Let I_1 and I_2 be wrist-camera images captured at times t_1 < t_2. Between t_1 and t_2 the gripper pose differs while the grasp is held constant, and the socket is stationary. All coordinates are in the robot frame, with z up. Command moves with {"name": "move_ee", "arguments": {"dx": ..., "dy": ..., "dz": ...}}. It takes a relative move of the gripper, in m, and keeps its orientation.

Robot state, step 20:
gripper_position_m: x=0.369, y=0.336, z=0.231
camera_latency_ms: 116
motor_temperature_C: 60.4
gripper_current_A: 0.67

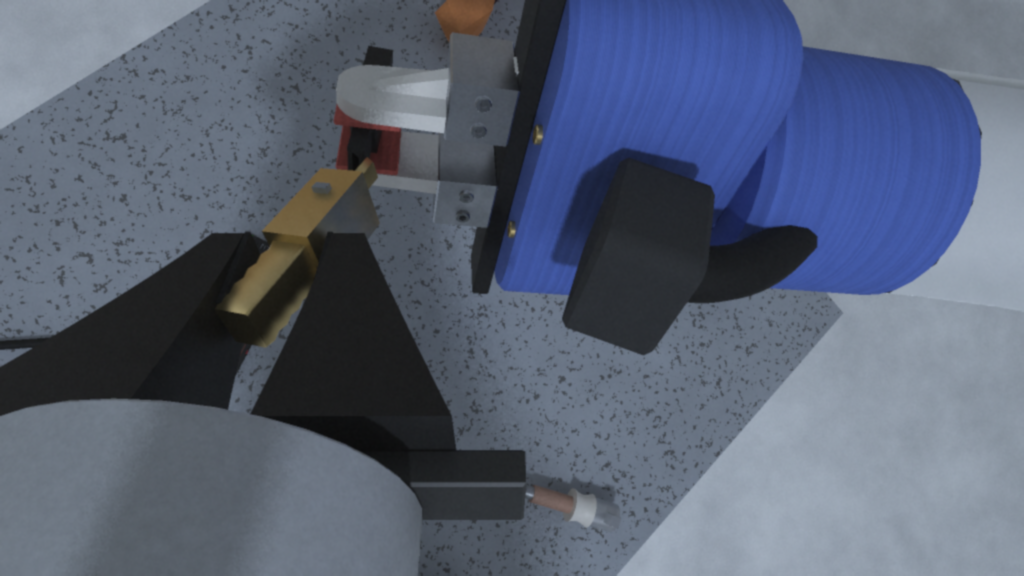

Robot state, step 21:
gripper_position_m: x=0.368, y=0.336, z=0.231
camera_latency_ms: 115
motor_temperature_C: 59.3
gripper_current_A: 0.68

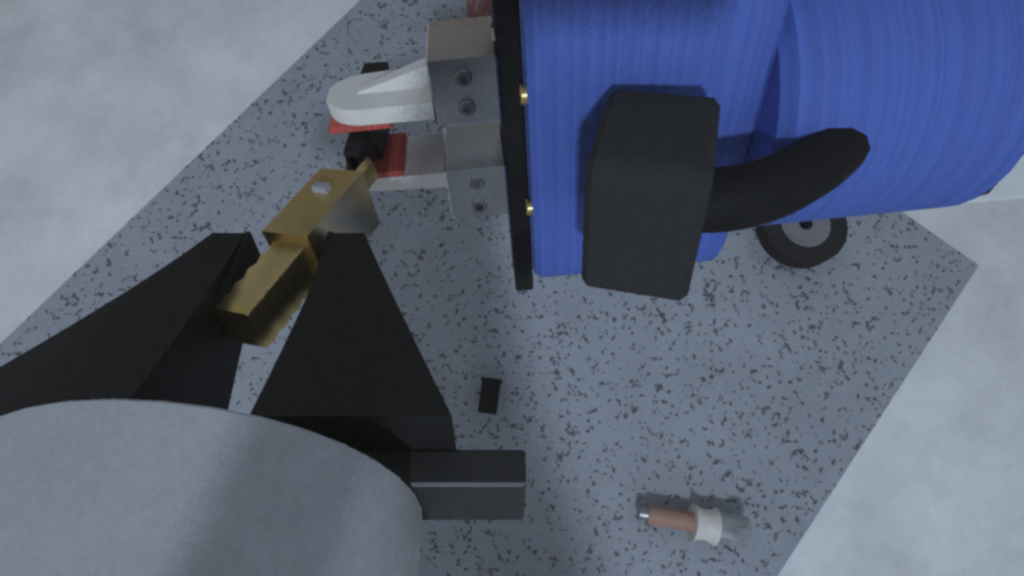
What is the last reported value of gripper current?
0.68 A
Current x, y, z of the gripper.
x=0.368, y=0.336, z=0.231
